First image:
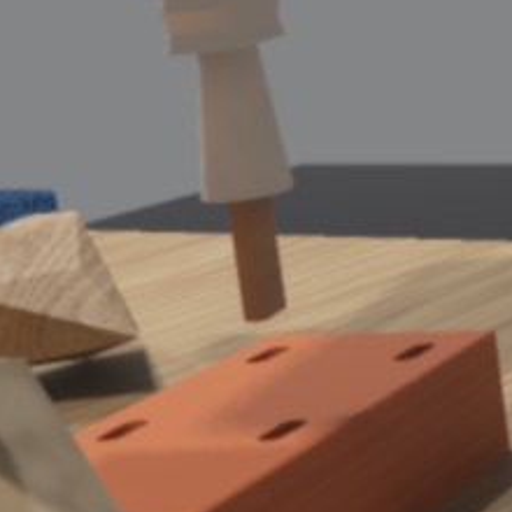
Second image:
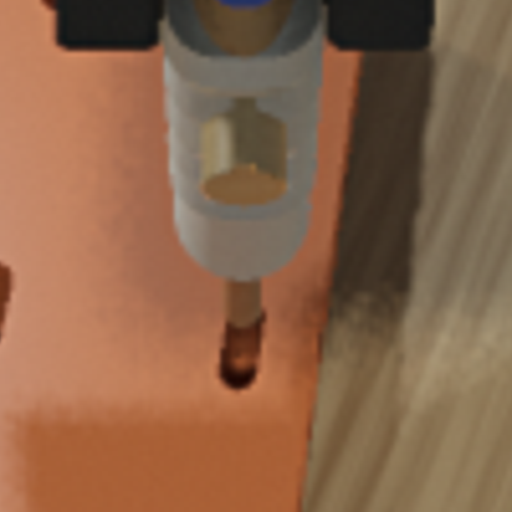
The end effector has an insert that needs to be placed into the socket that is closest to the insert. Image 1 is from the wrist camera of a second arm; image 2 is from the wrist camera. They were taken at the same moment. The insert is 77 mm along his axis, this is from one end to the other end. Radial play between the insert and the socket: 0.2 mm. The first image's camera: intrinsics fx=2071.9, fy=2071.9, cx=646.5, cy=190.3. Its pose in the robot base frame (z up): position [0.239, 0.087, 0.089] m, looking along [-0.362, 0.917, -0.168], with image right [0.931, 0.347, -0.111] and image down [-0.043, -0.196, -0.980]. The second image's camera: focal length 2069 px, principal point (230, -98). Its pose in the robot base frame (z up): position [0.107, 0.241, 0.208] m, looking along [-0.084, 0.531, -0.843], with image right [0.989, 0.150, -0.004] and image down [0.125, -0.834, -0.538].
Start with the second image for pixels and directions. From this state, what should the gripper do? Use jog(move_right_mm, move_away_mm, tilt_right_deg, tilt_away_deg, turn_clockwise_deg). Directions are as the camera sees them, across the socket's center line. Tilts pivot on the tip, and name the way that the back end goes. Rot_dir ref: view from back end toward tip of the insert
jog(0.0, 0.0, 0, 0, 9)
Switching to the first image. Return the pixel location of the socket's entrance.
(282, 430)
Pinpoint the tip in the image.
(265, 314)
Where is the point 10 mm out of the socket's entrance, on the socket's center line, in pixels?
(271, 355)
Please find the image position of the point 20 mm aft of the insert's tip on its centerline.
(243, 161)
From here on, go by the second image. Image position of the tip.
(242, 281)
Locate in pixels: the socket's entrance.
(241, 343)
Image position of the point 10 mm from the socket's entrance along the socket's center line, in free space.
(242, 304)
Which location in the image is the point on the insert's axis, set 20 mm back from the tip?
(242, 186)
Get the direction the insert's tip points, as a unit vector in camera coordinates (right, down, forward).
[0.00, 0.54, 0.84]
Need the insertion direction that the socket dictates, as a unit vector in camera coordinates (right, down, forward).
[0.00, 0.54, 0.84]
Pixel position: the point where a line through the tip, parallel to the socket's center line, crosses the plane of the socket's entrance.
(241, 343)
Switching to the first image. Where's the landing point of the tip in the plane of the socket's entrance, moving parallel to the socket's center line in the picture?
(282, 430)
